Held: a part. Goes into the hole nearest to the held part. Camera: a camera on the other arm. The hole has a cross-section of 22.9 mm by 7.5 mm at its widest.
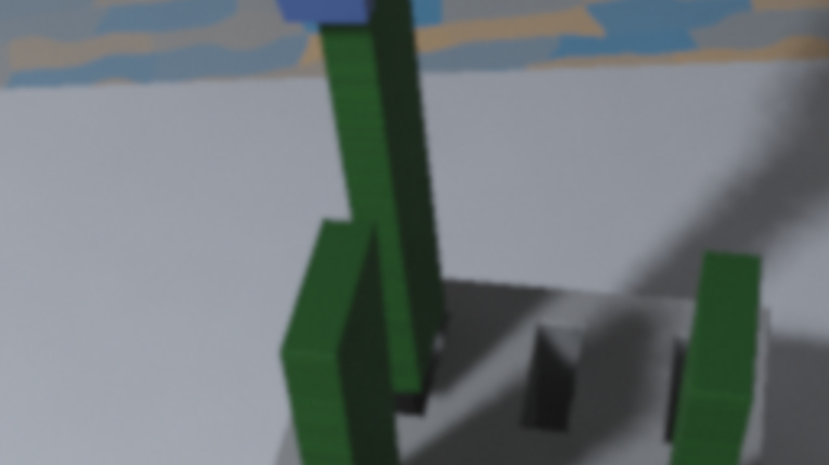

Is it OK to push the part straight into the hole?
No. Swing the part's rear end 3° to the right and 7° toward the viewer, pivoting on its leading end. Then guide it straight in.
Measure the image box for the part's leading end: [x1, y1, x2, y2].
[379, 303, 445, 393]
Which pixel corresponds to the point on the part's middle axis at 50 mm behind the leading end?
[373, 60]
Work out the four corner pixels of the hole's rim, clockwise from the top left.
[405, 309], [449, 313], [424, 415], [379, 410]
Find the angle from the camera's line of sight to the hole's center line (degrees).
43°
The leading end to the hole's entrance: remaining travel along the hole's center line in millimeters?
3.4 mm
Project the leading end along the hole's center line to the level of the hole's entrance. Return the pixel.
[414, 360]
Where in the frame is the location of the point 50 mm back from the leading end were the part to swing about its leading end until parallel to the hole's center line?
[393, 84]
